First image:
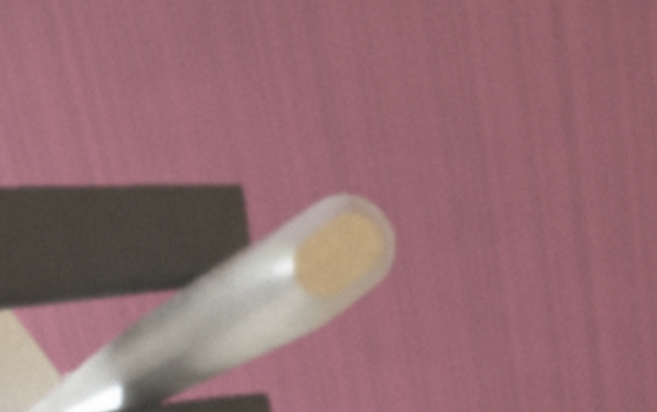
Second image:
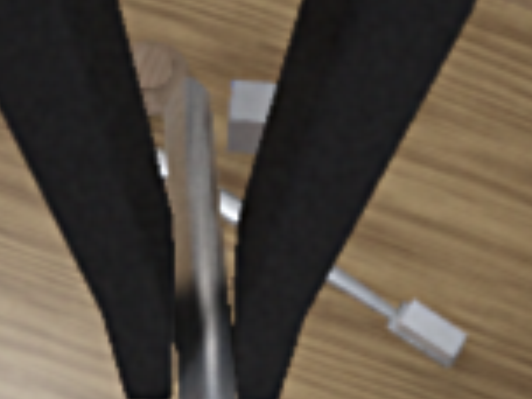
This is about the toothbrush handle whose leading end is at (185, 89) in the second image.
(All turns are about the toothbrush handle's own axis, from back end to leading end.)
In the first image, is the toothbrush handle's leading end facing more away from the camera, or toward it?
toward
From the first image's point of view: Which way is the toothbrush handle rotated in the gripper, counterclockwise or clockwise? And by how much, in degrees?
30 degrees counterclockwise
